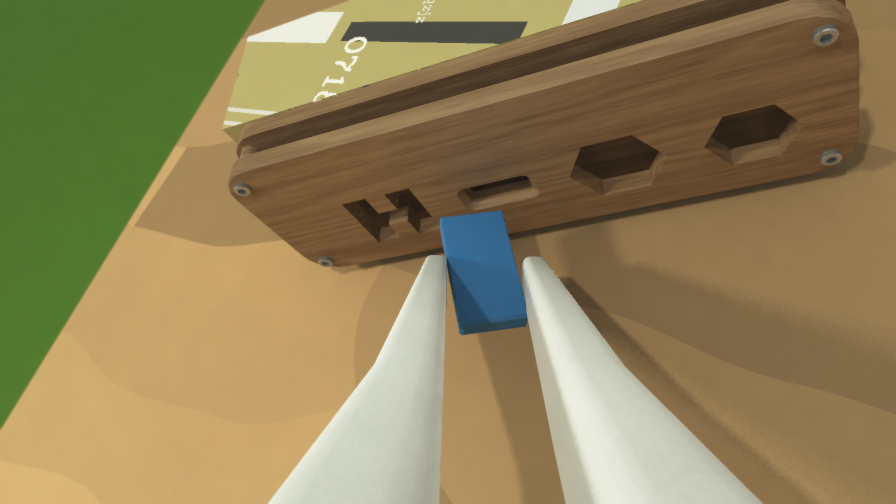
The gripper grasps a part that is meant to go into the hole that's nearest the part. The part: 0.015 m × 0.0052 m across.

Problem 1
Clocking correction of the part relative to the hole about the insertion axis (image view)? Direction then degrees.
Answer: CCW 25.3 deg
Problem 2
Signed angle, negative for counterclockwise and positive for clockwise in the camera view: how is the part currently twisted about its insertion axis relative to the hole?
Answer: 25.3°
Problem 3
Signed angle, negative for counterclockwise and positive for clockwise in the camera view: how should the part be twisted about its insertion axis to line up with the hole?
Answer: -25.3°
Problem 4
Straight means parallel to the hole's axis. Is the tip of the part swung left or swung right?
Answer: It's swung left.
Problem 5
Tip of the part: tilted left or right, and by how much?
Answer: Left by 11.9°
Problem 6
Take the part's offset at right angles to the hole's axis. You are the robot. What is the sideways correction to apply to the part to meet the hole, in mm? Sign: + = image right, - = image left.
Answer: +6.3 mm
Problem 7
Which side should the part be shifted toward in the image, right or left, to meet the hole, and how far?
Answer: Right, 6.3 mm
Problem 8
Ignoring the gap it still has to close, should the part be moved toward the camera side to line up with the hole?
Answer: Yes
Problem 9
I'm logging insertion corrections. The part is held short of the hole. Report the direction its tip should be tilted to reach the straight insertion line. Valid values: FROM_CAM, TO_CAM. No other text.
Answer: TO_CAM
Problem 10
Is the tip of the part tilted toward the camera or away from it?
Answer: away
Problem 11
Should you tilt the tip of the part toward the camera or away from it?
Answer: toward
